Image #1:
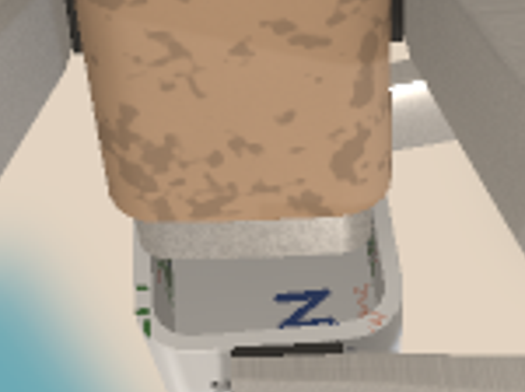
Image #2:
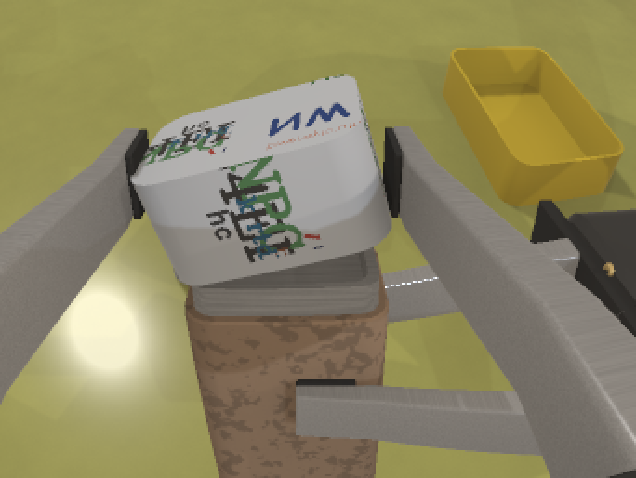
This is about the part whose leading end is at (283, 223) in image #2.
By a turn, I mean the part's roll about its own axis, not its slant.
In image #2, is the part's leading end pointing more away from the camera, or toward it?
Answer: away

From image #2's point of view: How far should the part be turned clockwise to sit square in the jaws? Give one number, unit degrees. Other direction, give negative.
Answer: -3
